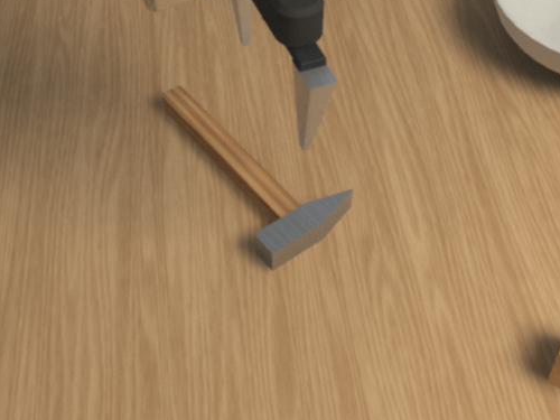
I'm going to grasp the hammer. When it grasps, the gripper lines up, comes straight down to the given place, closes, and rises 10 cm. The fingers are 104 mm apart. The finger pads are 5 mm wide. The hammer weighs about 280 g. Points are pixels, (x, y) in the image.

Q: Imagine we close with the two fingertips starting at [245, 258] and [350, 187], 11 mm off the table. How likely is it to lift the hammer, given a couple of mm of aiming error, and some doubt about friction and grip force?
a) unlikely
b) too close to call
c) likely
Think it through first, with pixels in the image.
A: Way in: clear.
The fingers overlap it by 11 mm from their tips.
Width at the pads: 48 mm
Once gripped, the pads press on it about 10° from head-on.
Weight: about 280 g
Center of mass: [290, 220], 6 mm horizontally from the middle of where it's gripped
The pads can hold that.
Answer: c
